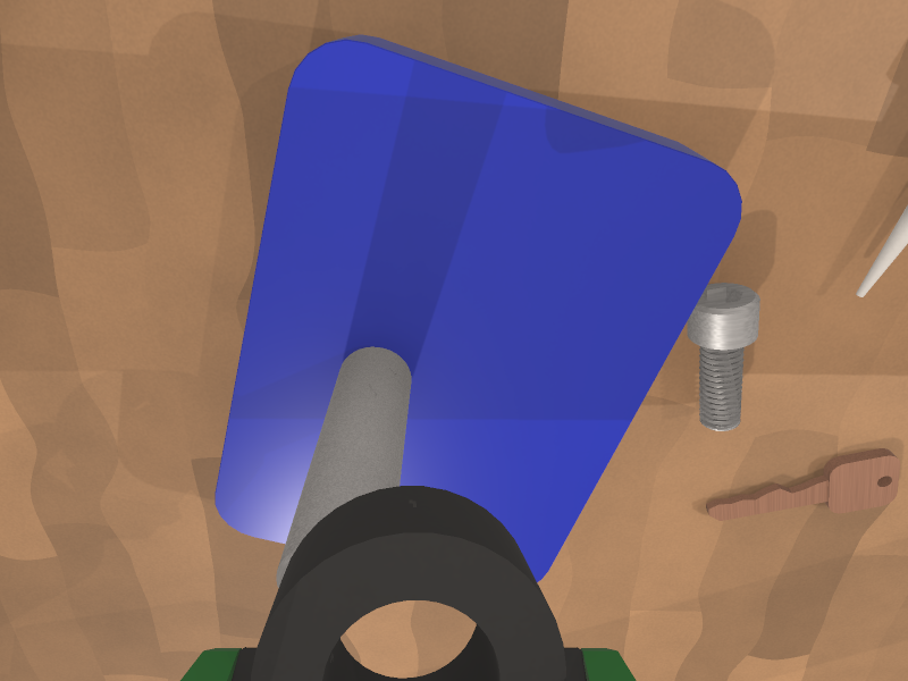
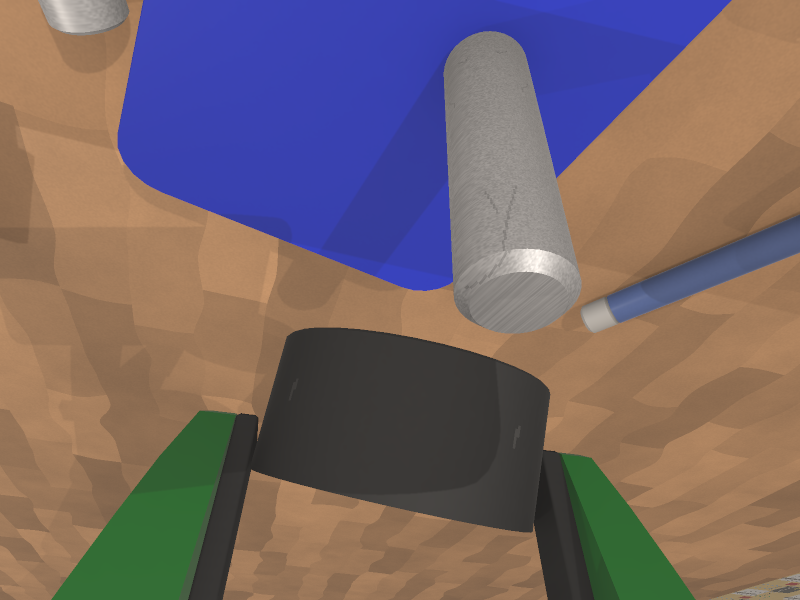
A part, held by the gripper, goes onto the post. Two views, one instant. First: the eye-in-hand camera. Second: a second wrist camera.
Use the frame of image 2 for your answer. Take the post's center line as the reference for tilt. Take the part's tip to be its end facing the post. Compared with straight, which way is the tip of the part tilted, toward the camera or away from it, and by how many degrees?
Toward the camera, 20°

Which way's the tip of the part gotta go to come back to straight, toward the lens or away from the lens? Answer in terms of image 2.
Away

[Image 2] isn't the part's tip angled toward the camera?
yes

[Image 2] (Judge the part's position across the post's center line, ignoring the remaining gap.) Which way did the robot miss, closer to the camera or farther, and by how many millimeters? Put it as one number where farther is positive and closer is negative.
+2.0 mm

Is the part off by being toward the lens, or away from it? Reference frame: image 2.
Away from the lens, 2.0 mm.

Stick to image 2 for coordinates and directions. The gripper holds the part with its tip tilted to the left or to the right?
The tip is tilted to the right.

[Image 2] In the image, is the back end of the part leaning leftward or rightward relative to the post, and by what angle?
Leftward, 13°

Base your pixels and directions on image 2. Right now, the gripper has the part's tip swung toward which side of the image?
Right

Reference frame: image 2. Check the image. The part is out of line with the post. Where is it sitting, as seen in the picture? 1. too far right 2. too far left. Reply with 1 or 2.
2

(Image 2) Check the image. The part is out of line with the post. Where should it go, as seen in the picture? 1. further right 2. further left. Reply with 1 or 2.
1
